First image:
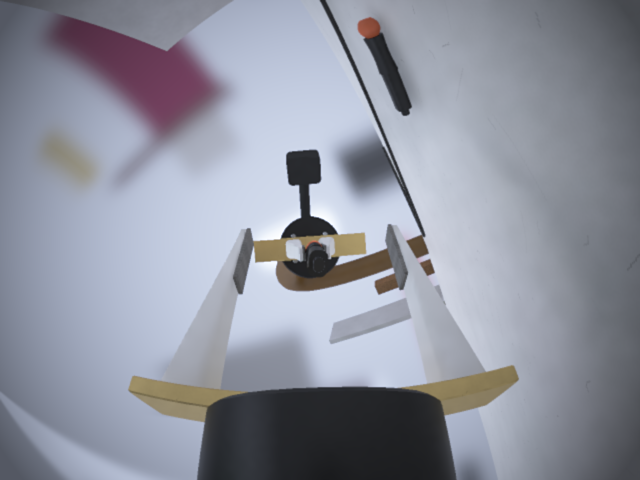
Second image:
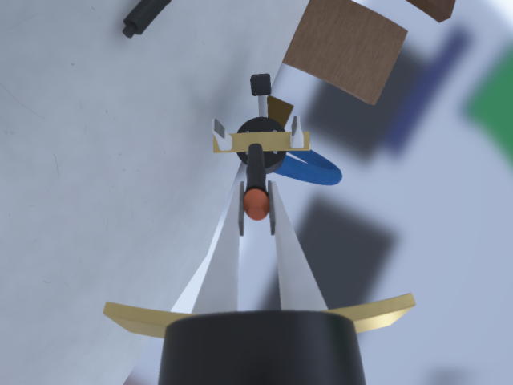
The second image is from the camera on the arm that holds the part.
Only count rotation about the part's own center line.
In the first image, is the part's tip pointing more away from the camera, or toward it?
Toward

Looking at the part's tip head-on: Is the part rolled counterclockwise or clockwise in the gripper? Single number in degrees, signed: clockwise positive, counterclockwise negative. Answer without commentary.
10

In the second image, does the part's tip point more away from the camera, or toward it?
Away

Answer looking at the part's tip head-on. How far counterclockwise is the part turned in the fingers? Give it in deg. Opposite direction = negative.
-10
